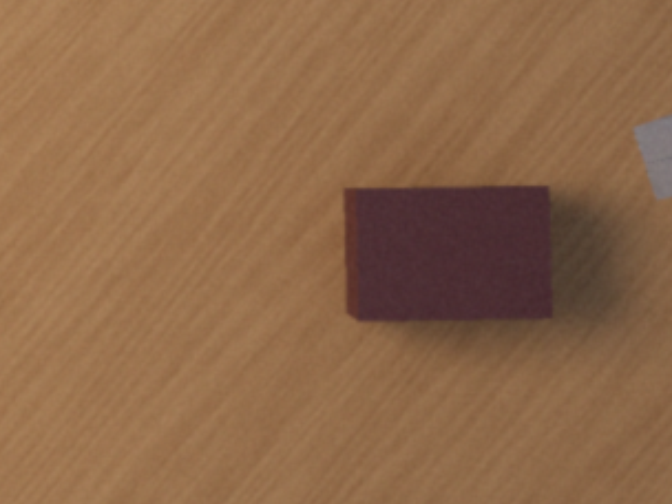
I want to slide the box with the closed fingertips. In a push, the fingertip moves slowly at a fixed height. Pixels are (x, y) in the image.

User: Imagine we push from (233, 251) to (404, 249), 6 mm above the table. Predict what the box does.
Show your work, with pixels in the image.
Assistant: In the image, it goes mostly right.
The center of mass is at (444, 251). Projected to the push's height, it's at (438, 249).
The push's line passes through the center of mass.
Pushing right, through the center of mass, slides it with almost no turn.
Answer: It slides along with almost no turn.
